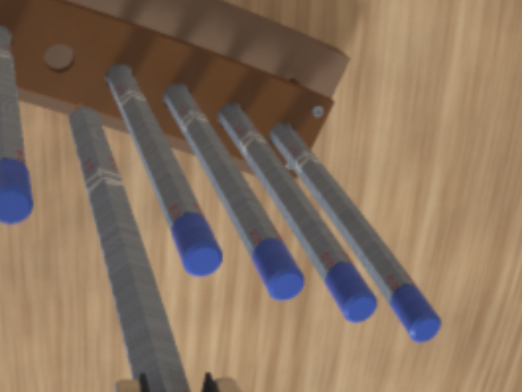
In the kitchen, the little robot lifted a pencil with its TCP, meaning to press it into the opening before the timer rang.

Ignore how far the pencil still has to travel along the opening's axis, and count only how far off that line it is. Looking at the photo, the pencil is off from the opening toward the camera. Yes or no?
Yes

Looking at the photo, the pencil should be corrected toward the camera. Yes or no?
No

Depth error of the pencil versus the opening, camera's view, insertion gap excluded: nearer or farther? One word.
nearer

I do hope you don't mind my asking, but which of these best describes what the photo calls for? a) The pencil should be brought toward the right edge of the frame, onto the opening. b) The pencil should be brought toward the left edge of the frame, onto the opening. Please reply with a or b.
b

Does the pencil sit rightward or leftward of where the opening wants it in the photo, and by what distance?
Rightward, 1 mm
